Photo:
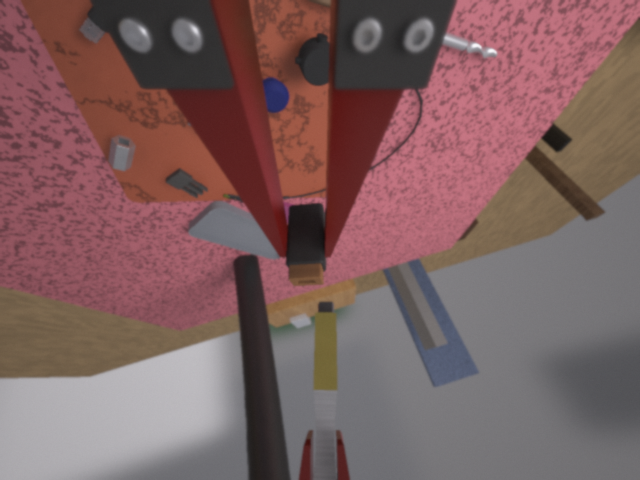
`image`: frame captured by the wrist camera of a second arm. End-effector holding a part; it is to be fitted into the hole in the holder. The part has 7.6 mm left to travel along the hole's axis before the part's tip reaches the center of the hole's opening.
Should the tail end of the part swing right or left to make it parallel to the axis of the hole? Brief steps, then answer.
Leading end at [326, 302]
50 mm back along its center line: [325, 440]
If it were straight, that would be at [329, 439]
The difference has a component of 4.0 px left
At about 2.74 px/mm, that's 4.0 / 2.74 = 1.5 mm
Its tail end leans asin(1.5 / 50) = 2° that way, so its leading end points right
=> right
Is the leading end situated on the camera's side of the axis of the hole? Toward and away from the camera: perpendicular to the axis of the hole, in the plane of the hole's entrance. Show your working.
Leading end at [326, 302], hole at [306, 282]
Gap along the axis ≈ 7.6 mm
Pushed straight in, it lands at [325, 286]
Its miss has a component of 4.1 px away from the camera
Scale that way ≈ 0.65 px/mm
Offset = 4.1 / 0.65 = 6.3 mm
=> no
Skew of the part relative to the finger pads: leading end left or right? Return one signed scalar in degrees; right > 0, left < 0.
2
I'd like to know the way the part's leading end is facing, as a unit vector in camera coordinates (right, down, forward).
[0.02, -0.88, 0.48]
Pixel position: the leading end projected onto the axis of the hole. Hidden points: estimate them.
[306, 299]
